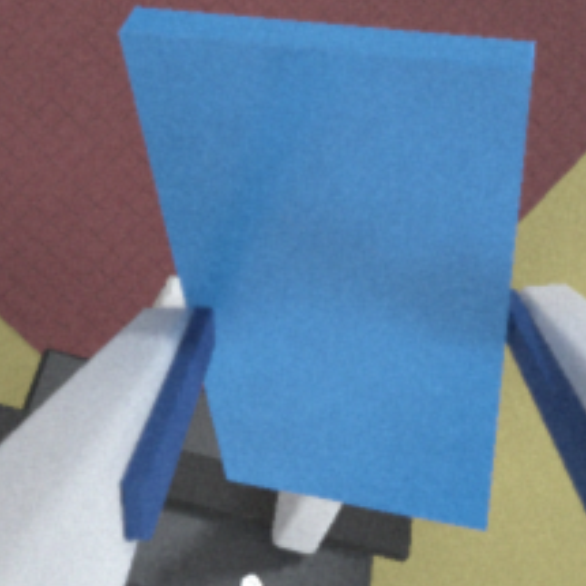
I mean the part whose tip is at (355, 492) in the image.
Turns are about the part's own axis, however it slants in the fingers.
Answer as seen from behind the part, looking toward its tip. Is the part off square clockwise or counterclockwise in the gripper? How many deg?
clockwise, 15 degrees

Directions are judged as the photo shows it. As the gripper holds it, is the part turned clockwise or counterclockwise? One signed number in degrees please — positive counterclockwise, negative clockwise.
-15

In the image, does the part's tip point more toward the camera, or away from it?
away
